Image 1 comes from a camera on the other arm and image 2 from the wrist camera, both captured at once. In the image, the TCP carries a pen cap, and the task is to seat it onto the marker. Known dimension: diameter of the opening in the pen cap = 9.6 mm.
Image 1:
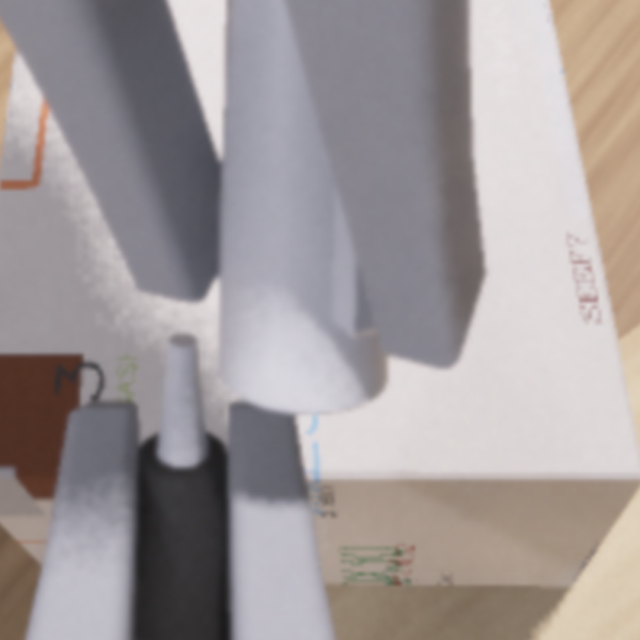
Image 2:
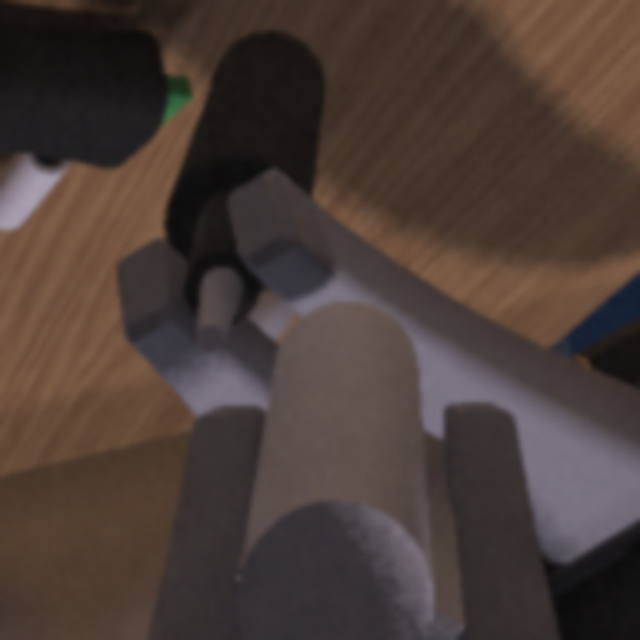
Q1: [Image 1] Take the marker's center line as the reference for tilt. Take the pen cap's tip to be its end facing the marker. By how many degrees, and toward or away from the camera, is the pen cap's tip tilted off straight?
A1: 3.2 degrees, toward the camera.
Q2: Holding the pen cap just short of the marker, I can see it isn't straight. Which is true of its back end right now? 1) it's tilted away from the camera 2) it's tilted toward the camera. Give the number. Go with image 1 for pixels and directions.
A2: 1
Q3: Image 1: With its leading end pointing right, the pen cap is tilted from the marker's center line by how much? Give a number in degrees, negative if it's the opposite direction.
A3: -1.2
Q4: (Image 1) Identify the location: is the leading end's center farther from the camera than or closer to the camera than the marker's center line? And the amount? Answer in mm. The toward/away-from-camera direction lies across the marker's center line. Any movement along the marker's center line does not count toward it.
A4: 8.4 mm closer
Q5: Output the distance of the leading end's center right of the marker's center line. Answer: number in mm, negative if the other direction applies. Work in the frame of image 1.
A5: 9.7
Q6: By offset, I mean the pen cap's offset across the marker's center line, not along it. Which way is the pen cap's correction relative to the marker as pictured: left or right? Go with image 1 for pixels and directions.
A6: Left
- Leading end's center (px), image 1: (302, 376)
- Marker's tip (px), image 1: (183, 339)
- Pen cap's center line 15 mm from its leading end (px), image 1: (304, 176)
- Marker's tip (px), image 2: (210, 338)
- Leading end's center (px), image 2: (346, 374)
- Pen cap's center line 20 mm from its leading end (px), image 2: (340, 508)
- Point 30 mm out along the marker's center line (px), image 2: (155, 573)
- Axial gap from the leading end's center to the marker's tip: 1.3 mm
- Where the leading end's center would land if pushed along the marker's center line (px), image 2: (347, 366)
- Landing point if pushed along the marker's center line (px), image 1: (302, 392)
